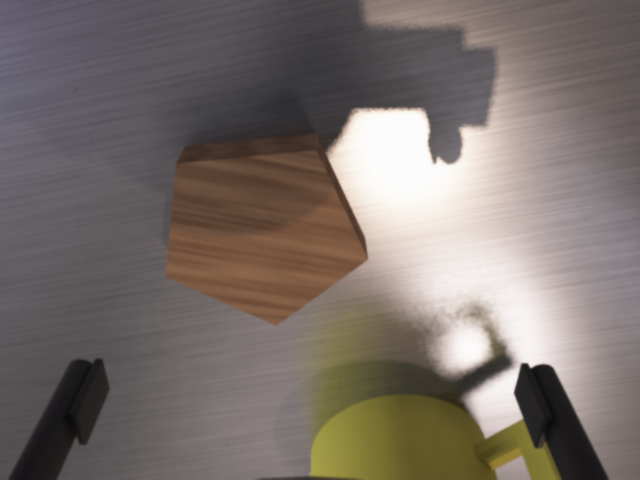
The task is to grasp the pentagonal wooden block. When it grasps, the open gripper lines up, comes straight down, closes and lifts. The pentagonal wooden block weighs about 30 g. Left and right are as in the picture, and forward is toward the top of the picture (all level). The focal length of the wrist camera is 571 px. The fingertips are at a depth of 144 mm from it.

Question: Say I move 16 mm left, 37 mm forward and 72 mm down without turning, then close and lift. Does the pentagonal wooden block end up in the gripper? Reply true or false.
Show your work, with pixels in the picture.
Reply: Open fingertips: (105, 129) and (421, 134)
Their height above the table: 3 mm
Way in: clear.
The fingers overlap it by 12 mm from their tips.
They only catch its edge, so the first finger pushes it aside.
Answer: false

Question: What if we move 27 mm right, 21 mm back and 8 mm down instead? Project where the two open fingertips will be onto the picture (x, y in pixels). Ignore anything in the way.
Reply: (225, 407) and (589, 410)

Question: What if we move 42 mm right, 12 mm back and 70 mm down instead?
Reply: (289, 261) and (569, 264)

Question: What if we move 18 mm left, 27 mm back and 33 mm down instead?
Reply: (98, 361) and (415, 364)

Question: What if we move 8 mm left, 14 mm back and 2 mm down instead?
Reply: (88, 406) and (473, 409)
